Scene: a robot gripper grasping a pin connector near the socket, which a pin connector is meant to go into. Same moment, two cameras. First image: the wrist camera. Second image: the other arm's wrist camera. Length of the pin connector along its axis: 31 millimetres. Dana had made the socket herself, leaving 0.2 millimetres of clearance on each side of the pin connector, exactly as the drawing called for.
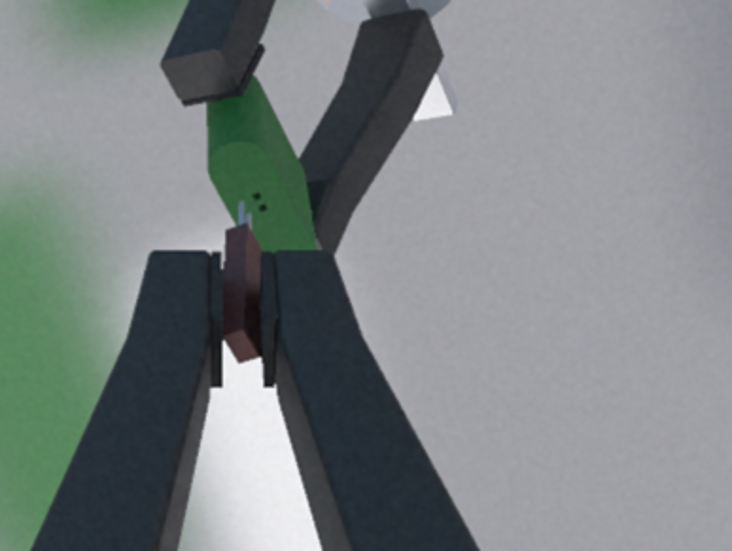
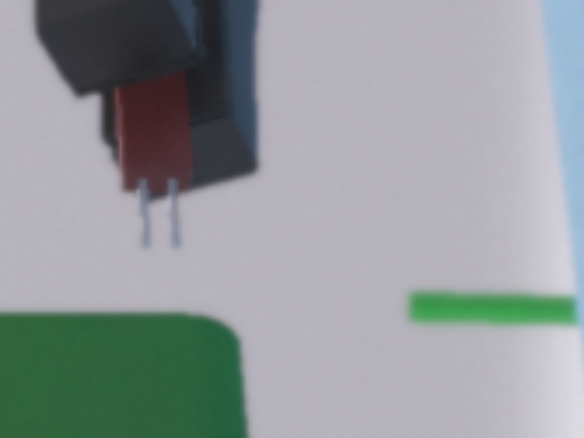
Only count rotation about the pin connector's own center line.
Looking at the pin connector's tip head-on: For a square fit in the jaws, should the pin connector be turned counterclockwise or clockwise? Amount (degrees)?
25° counterclockwise
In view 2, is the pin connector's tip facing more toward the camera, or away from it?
Toward
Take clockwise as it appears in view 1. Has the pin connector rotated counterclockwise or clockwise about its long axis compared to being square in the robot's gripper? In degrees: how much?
25° counterclockwise
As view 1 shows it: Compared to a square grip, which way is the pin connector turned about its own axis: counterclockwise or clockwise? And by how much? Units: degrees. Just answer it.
25° counterclockwise
